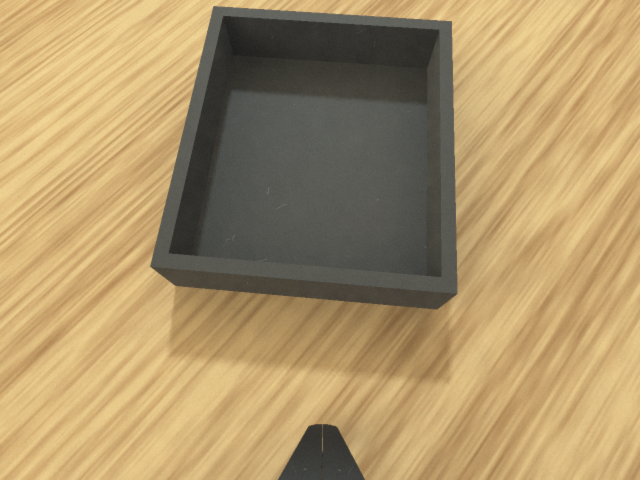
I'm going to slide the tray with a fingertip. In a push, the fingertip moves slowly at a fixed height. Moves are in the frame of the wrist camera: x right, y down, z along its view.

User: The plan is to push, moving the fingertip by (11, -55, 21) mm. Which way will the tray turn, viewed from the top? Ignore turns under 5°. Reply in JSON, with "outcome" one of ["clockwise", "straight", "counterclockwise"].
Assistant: {"outcome": "counterclockwise"}
